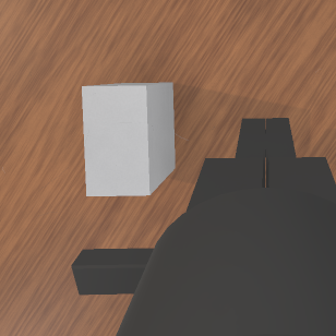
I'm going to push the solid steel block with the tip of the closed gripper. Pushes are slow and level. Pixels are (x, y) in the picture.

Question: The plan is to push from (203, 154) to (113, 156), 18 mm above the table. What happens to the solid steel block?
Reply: It slides, and turns clockwise by about 50° (seen from above).
